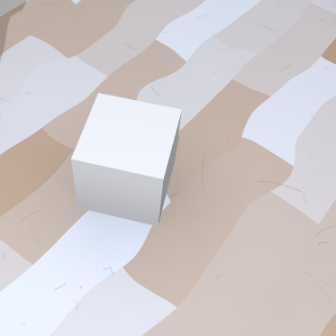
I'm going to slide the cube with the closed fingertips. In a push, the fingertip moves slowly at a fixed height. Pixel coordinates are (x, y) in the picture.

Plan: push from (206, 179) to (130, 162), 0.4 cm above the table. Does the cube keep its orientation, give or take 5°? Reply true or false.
false
